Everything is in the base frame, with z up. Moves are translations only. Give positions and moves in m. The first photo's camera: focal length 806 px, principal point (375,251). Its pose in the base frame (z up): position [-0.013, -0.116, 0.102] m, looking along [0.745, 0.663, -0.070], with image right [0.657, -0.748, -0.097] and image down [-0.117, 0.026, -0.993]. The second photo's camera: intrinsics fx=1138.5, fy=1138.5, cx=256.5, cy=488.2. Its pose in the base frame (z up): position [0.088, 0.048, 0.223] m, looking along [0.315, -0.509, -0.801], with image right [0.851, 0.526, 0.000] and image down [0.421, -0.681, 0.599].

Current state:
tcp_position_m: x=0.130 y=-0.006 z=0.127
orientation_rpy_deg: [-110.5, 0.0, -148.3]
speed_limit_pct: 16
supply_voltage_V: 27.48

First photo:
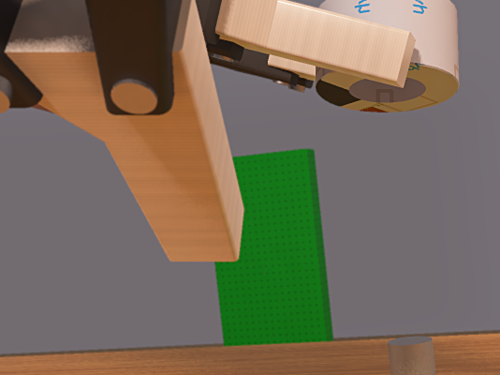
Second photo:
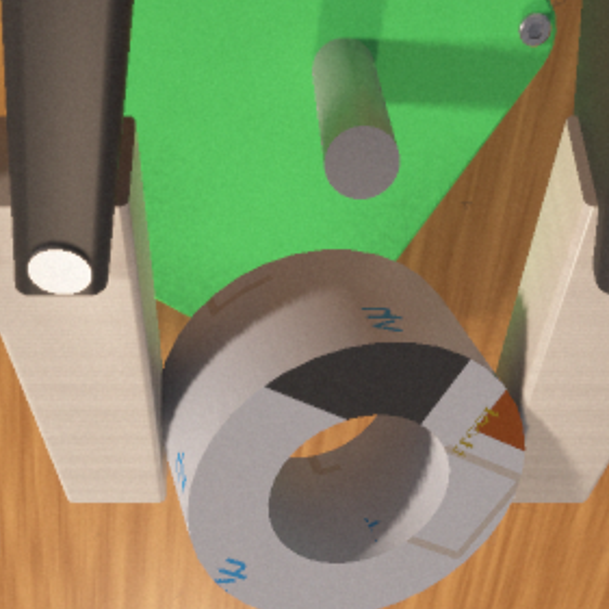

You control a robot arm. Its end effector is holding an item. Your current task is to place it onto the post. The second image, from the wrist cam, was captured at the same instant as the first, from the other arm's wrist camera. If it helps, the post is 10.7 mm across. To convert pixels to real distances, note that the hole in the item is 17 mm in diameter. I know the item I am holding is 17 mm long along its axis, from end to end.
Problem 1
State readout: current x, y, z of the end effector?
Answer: x=0.130 y=-0.006 z=0.127
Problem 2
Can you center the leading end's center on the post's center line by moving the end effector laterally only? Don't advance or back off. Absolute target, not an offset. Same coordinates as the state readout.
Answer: x=0.137 y=0.000 z=0.127
